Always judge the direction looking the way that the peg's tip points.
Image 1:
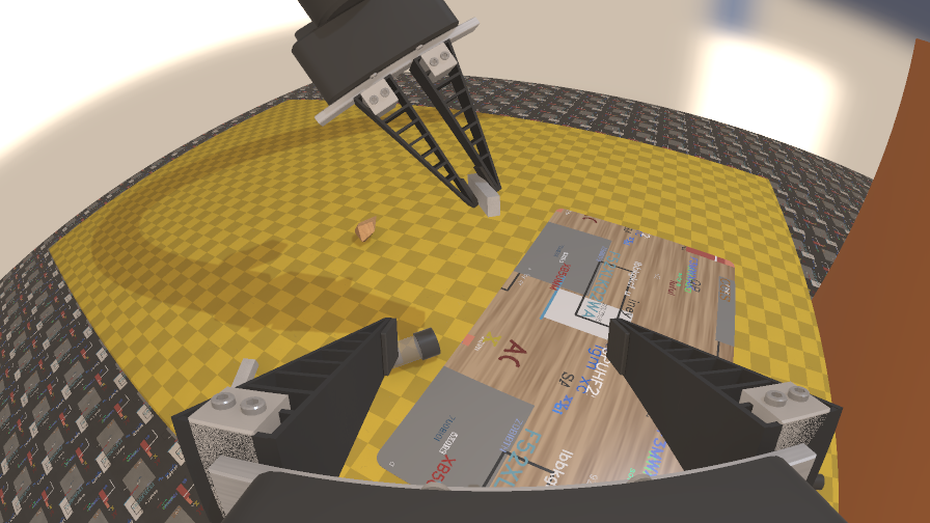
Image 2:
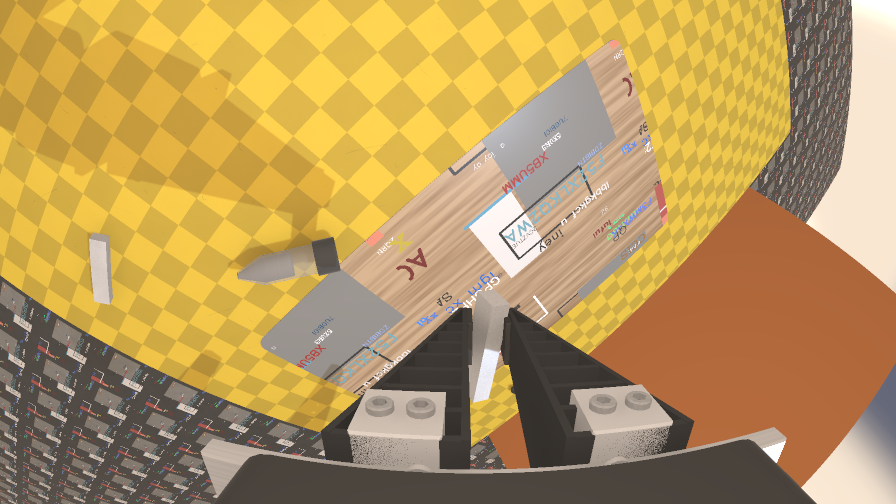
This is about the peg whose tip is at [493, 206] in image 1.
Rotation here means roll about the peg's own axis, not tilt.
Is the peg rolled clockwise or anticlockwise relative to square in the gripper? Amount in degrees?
26° anticlockwise
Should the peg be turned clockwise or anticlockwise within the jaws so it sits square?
clockwise
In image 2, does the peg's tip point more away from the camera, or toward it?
away
